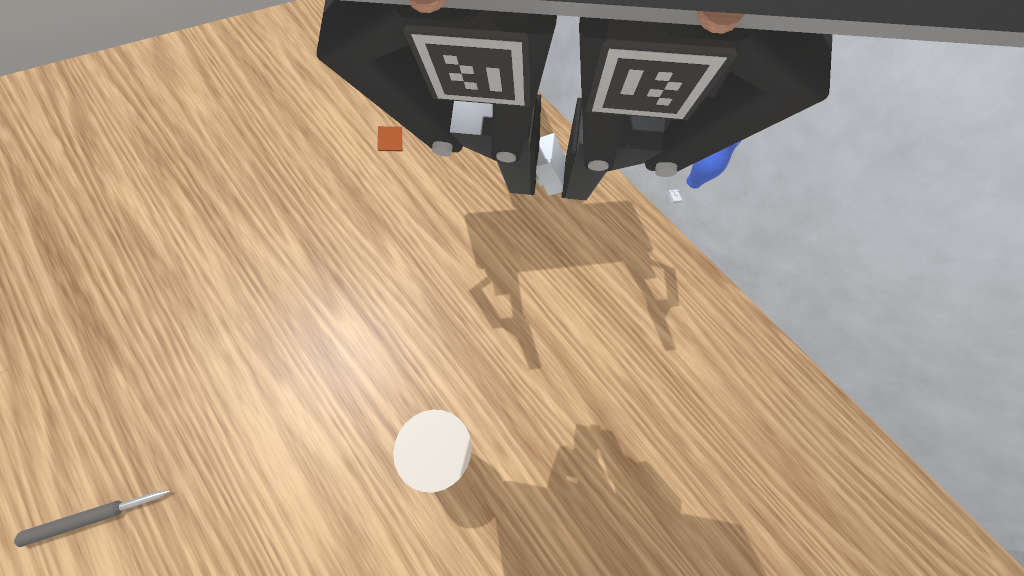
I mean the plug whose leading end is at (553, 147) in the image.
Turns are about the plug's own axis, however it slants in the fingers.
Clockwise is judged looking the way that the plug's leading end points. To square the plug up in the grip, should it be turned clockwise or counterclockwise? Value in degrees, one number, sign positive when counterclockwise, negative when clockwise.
-28
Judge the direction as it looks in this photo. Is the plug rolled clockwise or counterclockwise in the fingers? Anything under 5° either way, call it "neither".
Counterclockwise
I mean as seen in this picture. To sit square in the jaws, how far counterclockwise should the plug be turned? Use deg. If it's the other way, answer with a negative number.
-28
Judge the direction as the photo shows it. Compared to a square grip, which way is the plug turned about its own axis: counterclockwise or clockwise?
Counterclockwise
